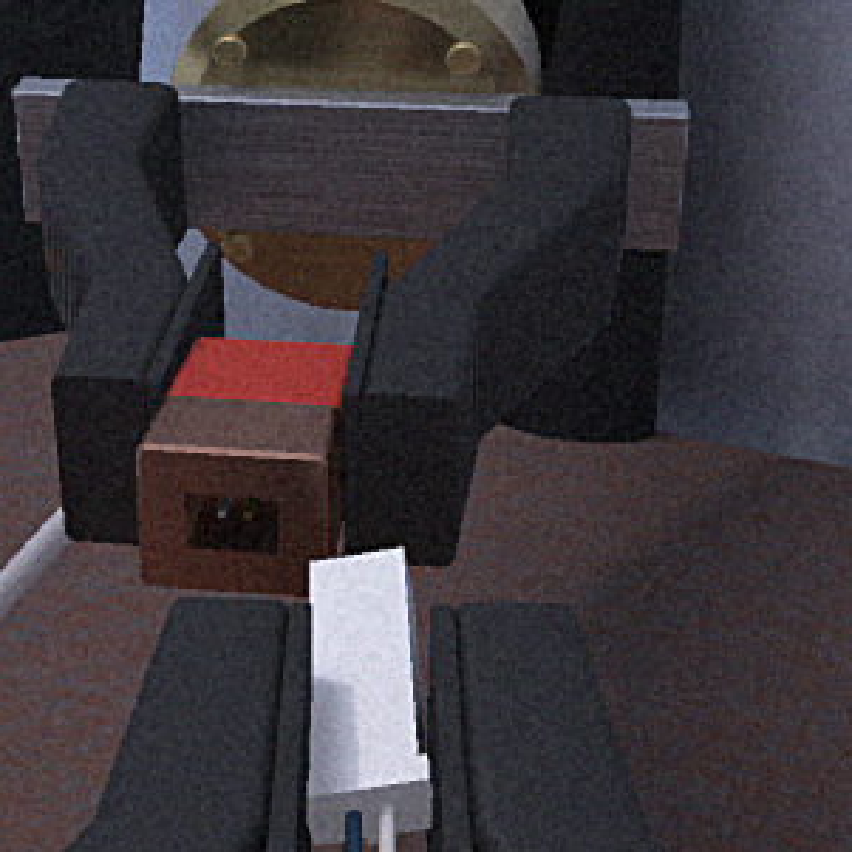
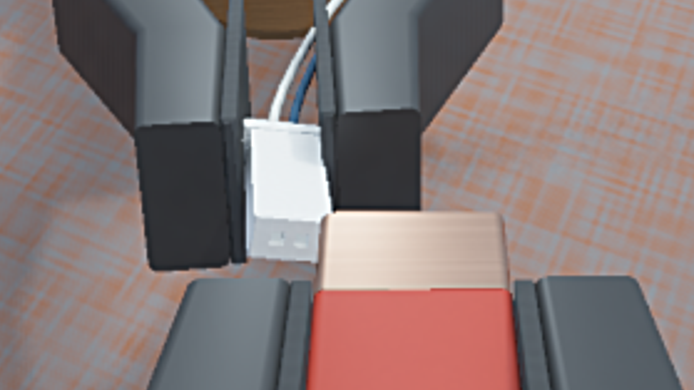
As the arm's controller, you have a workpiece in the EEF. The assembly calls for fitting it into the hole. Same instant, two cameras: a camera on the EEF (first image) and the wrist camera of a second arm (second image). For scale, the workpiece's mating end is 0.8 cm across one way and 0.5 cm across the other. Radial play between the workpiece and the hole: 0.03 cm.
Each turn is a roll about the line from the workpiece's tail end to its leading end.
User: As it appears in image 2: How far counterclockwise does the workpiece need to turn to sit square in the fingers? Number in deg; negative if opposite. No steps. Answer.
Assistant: 11
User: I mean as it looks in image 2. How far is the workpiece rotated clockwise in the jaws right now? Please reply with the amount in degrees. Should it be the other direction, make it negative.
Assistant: 11
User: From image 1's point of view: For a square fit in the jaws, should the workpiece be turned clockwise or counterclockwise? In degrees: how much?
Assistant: 11 degrees clockwise
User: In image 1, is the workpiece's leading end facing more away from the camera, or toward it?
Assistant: Away
